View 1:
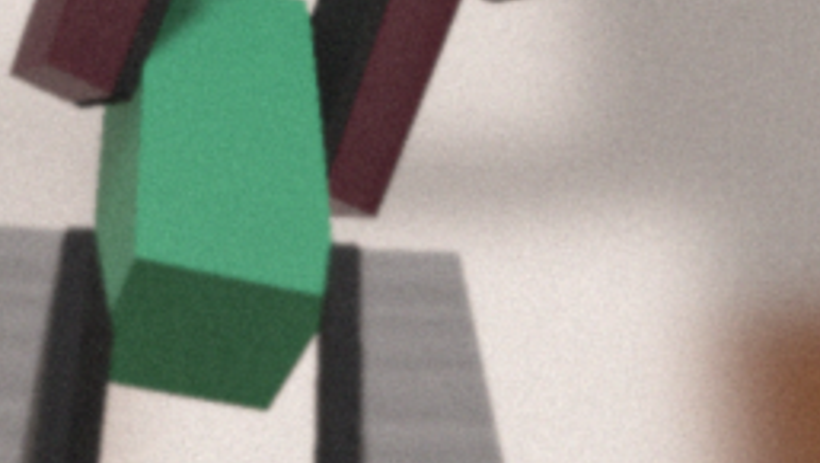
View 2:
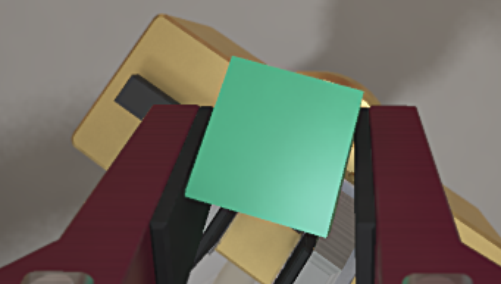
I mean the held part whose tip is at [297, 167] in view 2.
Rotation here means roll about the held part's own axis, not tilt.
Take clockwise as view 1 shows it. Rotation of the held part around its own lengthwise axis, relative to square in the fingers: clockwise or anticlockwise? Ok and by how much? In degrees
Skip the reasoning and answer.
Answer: 15° anticlockwise
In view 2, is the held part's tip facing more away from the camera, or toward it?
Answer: Away
